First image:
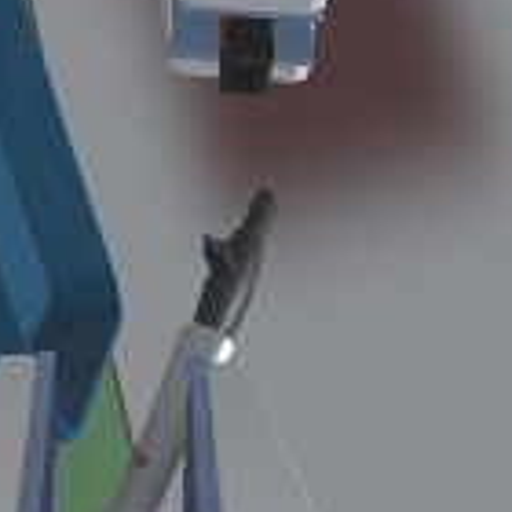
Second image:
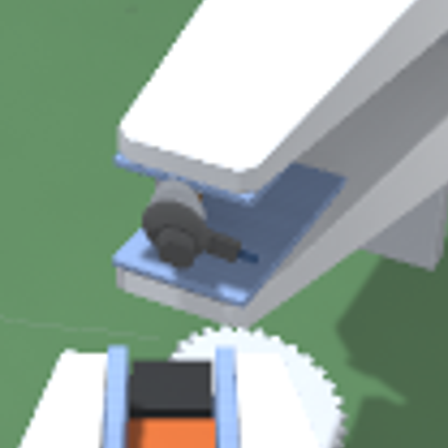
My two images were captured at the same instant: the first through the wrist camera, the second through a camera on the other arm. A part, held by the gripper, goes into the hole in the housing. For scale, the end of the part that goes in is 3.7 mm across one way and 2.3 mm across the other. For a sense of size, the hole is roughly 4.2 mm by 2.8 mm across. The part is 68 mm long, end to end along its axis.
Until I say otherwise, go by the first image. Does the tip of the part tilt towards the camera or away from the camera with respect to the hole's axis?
Away
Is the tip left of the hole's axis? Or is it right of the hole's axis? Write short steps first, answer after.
Tip at (267,198), hole at (246,78)
Gap along the axis ≈ 17.2 mm
Pushed straight in, it lands at (264,77)
Its miss has a component of 17.6 px right
Scale that way ≈ 8.43 px/mm
Offset = 17.6 / 8.43 = 2.1 mm
=> Right
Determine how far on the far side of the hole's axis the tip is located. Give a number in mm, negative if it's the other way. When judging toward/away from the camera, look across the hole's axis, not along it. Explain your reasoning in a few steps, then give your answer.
The first image: tip at (267,198), hole at (246,78)
The second image: tip at (176,255), hole at (171,382)
Let g be the gap along the axis, d the offset away from the first image's camera, and s the offset to the right in the first image
s ≈ 2.1 mm
In the first image it looks 13.4 mm out along the axis: 0.78 g + 0.62 d - 0.01 s = 13.4
In the second image it looks 0.3 mm across the axis (right is positive): -0.99 d + 0.13 s = 0.3
Solving: g = 17.2 mm, d = 0.0 mm
=> 0.0
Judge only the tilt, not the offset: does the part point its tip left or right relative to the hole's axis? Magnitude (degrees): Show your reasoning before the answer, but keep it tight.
Tip at (267,198)
30 mm back along its center line: (167,431)
If it were straight, that would be at (273,452)
The difference has a component of 105.4 px left
At about 10.17 px/mm, that's 105.4 / 10.17 = 10.4 mm
Its tail end leans asin(10.4 / 30) = 20° that way, so its tip points right
=> 20° right
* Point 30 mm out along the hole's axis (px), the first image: (250,301)
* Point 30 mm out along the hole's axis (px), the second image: (173,204)
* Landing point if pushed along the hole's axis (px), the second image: (175,364)
